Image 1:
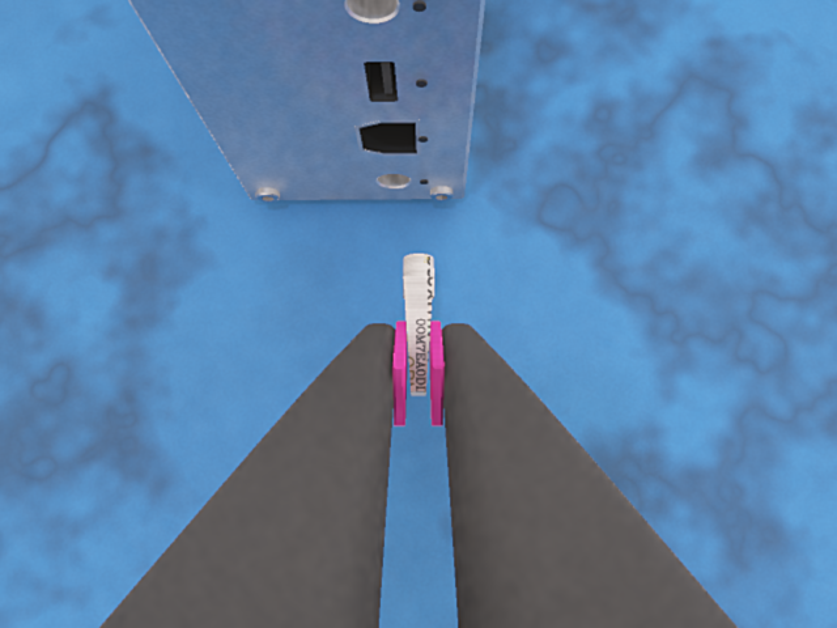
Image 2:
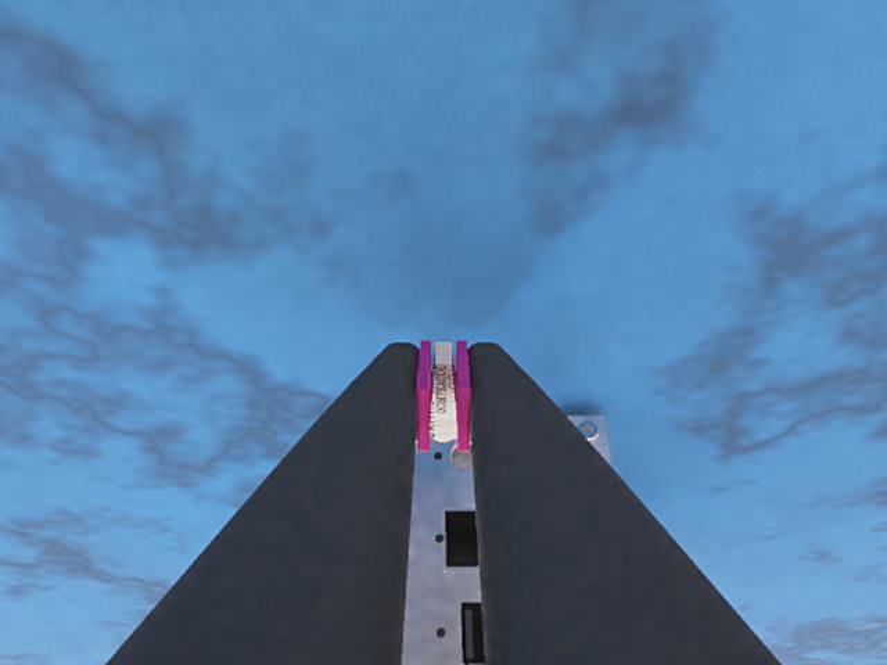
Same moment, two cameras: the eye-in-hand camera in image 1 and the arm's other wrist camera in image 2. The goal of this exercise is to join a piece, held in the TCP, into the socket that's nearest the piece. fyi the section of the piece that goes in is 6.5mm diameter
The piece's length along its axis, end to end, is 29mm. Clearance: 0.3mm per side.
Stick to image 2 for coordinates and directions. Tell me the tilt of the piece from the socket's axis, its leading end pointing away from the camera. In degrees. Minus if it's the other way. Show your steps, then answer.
Leading end at (443, 429)
20 mm back along its center line: (443, 379)
If it were straight, that would be at (443, 379)
The difference has a component of 0.0 px toward the camera
At about 4.32 px/mm, that's 0.0 / 4.32 = 0.0 mm
Its tail end leans asin(0.0 / 20) = 0° that way
Answer: 0
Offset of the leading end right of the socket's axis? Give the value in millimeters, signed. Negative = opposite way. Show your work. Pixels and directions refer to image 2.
Leading end at (443, 429), socket at (466, 456)
Gap along the axis ≈ 19.1 mm
Pushed straight in, it lands at (443, 468)
Its miss has a component of 22.7 px left
Scale that way ≈ 4.22 px/mm
Offset = 22.7 / 4.22 = 5.4 mm
Answer: -5.4
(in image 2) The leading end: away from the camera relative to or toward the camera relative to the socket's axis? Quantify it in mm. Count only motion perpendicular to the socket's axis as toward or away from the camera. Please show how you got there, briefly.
Image 2: leading end at (443, 429), socket at (466, 456)
Image 1: leading end at (418, 258), socket at (393, 181)
Let g be the gap along the axis, d the offset away from image 2's camera, and s the offset to the right in image 2
s ≈ -5.4 mm
In image 2 it looks 5.4 mm out along the axis: 0.46 g + 0.89 d + 0.03 s = 5.4
In image 1 it looks 16.1 mm out along the axis: 0.91 g + 0.4 d = 16.1
Solving: g = 19.3 mm, d = -3.7 mm
Answer: 3.7 mm toward
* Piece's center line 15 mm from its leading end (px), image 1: (418, 327)
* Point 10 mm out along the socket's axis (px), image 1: (393, 223)
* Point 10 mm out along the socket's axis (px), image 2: (467, 435)
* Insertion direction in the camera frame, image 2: [0.00, 0.59, 0.81]
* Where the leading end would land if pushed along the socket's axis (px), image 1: (418, 175)
